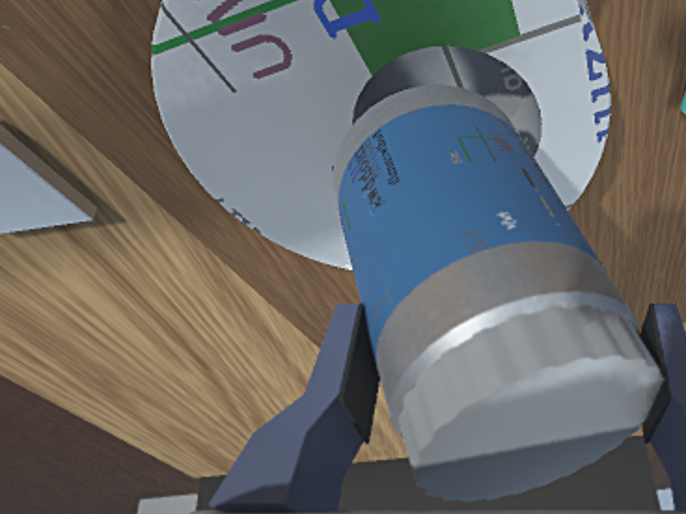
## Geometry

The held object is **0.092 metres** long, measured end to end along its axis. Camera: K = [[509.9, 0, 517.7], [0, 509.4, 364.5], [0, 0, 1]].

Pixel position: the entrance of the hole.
(449, 138)

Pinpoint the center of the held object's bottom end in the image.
(431, 179)

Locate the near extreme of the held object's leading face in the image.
(418, 90)

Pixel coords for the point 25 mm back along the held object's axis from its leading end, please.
(454, 232)

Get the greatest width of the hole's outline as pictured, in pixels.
189

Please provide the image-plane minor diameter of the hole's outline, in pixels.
158

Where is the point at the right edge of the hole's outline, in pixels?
(541, 134)

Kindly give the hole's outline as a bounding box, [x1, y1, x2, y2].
[353, 46, 541, 204]

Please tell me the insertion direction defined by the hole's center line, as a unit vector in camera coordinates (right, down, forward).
[-0.13, -0.90, 0.42]

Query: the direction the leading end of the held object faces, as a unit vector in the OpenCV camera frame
[-0.34, -0.78, 0.53]

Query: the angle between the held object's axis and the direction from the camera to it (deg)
36

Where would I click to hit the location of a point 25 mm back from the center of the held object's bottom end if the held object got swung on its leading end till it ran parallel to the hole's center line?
(437, 245)

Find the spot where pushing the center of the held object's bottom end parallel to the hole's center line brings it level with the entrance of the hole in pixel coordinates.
(428, 139)

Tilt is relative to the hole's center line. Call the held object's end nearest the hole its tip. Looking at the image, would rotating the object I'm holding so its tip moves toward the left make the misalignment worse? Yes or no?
Yes

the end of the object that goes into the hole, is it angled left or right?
left

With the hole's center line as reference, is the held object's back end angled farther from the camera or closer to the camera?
Closer
